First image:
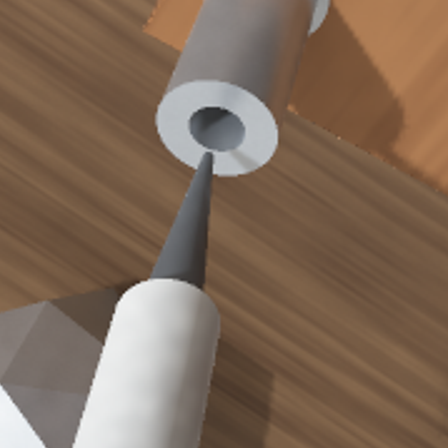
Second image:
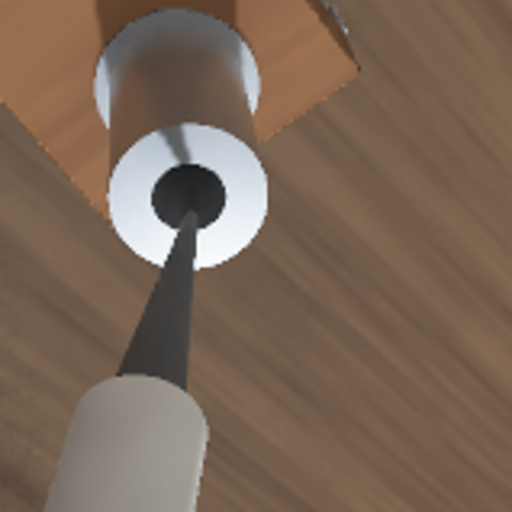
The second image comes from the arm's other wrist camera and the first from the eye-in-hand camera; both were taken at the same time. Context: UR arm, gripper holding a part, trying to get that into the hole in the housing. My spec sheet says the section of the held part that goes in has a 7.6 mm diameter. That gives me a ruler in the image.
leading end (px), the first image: (208, 155)
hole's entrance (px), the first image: (217, 129)
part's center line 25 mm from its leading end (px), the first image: (183, 259)
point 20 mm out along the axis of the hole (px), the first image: (183, 223)
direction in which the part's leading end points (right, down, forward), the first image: [-0.01, -0.47, 0.88]
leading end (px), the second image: (191, 217)
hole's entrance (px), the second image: (189, 198)
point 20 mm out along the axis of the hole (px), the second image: (197, 277)
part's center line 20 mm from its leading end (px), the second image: (166, 321)
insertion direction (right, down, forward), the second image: [-0.18, -0.37, 0.91]
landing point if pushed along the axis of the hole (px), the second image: (189, 196)
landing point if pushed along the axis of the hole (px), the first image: (217, 130)

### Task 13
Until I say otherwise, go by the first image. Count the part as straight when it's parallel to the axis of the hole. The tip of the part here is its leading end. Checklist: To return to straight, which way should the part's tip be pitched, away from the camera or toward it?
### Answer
The tip should be pitched 11° toward the camera.

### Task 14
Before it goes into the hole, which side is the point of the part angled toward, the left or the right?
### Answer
It's angled toward the left.

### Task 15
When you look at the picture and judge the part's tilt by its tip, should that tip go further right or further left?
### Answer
The tip should go further right.
